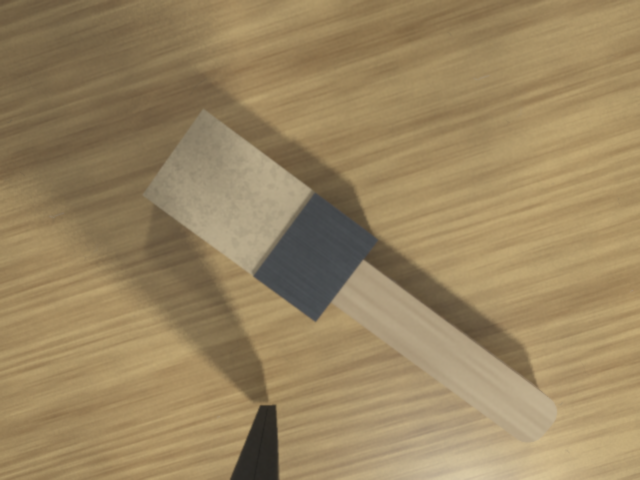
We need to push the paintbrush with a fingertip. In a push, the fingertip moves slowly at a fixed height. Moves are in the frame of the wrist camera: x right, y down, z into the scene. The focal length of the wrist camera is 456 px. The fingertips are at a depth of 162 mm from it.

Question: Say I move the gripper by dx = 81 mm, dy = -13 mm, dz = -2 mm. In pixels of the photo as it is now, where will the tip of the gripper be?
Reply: [499, 377]

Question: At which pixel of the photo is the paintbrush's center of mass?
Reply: [340, 274]

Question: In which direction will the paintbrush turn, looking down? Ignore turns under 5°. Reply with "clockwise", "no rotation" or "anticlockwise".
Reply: anticlockwise
